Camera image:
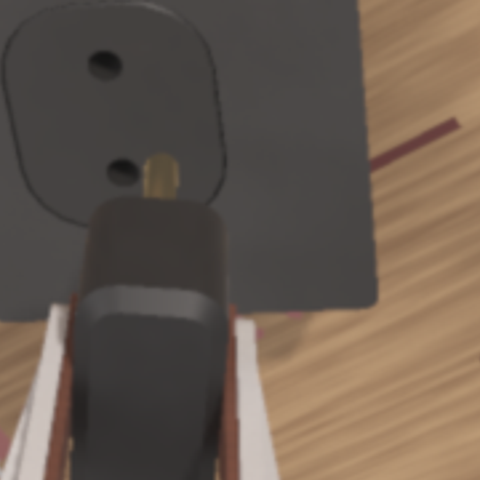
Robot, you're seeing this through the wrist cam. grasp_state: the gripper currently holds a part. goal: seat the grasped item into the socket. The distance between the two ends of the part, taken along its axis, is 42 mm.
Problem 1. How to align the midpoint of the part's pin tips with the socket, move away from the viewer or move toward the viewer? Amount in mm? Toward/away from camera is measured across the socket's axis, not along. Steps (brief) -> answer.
Leading end at [158, 222], socket at [114, 120]
Gap along the axis ≈ 15.2 mm
Pushed straight in, it lands at [166, 163]
Its miss has a component of 33.2 px away from the viewer
Scale that way ≈ 5.54 px/mm
Offset = 33.2 / 5.54 = 6.0 mm
So: 6.0 mm toward
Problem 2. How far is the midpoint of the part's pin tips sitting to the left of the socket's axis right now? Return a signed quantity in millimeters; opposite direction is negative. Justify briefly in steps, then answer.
Leading end at [158, 222], socket at [114, 120]
Gap along the axis ≈ 15.2 mm
Pushed straight in, it lands at [166, 163]
Its miss has a component of 58.1 px to the right
Scale that way ≈ 6.62 px/mm
Offset = 58.1 / 6.62 = 8.8 mm
So: -8.8
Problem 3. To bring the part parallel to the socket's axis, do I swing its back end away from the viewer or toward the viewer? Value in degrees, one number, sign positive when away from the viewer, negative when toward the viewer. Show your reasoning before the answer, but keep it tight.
If it were straight, the part would be seen about 36° from end-on
It's seen about 33° from end-on
Its back end leans 36 - 33 = 3° toward the viewer, so its leading end points away from the viewer
So: +3
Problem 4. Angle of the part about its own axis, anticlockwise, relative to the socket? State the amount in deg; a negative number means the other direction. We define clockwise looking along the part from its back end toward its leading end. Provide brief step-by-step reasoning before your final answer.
Across its leading end, its midline runs from [143, 221] to [172, 223]
Matched to the socket, that would run from [143, 223] to [172, 221]
So it's rolled about 10° clockwise
So: -10
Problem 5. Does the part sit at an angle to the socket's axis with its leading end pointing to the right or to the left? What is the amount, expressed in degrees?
2 degrees left
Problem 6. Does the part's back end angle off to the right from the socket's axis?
yes
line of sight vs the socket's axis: 32 degrees
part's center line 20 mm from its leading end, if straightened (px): [145, 313]
